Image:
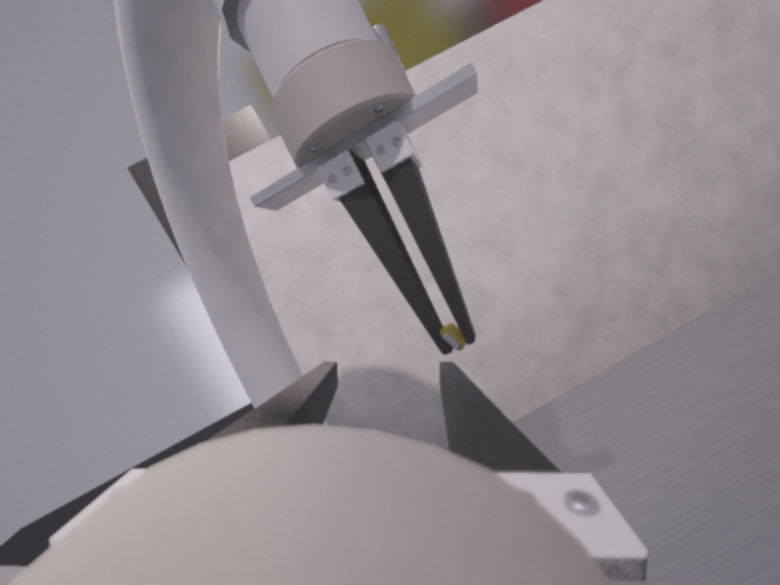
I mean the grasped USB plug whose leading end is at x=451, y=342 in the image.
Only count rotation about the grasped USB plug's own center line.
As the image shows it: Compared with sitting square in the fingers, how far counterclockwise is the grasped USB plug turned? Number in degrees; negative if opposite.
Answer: 22
